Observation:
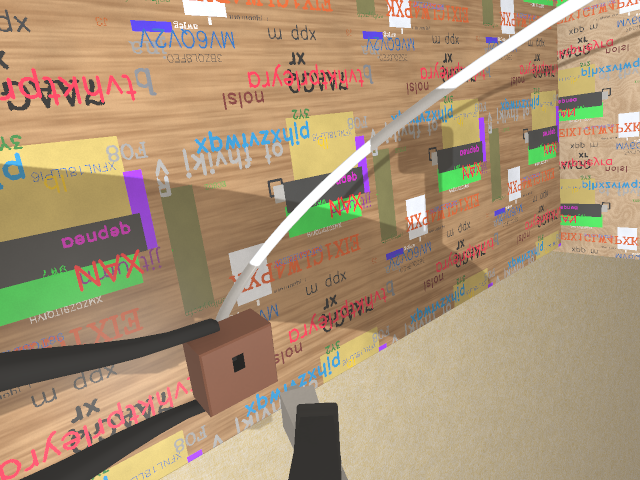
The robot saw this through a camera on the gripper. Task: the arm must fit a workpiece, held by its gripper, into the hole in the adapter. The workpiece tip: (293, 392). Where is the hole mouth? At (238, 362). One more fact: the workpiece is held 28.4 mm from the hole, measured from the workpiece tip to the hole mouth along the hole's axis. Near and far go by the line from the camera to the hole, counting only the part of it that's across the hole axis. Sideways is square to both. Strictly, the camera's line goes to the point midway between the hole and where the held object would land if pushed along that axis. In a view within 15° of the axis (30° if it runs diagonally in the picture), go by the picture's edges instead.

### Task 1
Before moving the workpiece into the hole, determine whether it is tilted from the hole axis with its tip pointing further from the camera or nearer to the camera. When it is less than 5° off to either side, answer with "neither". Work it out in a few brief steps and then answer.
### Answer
Tip at (293, 392)
10 mm back along its center line: (301, 413)
If it were straight, that would be at (311, 408)
The difference has a component of 3.1 px nearer to the camera
At about 2.04 px/mm, that's 3.1 / 2.04 = 1.5 mm
Its rear end leans asin(1.5 / 10) = 9° that way, so its tip points further from the camera
So: further
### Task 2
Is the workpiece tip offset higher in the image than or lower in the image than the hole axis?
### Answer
higher
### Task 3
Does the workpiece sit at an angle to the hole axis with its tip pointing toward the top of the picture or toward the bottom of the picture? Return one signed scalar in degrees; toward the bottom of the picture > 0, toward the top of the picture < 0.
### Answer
-19
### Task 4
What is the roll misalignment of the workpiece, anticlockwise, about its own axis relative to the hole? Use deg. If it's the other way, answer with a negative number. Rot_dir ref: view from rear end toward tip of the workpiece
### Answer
0
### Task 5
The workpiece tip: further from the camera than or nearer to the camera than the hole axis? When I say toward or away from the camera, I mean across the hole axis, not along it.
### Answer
further
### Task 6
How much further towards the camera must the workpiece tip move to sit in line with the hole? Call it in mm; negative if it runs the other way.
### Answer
1.4
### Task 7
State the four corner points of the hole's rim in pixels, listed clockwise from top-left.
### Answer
(232, 358), (243, 352), (245, 367), (234, 372)
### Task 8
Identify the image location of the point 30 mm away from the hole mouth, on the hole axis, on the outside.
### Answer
(284, 404)
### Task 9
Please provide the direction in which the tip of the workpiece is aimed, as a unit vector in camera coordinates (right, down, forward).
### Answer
[-0.30, -0.37, 0.88]
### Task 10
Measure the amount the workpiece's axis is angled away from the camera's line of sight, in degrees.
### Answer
43
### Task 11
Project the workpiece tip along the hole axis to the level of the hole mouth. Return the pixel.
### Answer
(249, 354)
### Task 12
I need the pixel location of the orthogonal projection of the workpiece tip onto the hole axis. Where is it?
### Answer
(281, 402)
